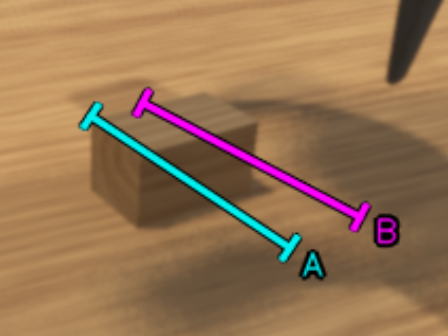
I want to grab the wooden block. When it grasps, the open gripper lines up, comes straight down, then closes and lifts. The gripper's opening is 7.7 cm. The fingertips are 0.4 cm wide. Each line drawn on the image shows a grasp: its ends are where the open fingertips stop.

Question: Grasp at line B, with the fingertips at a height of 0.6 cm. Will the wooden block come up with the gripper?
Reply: No.
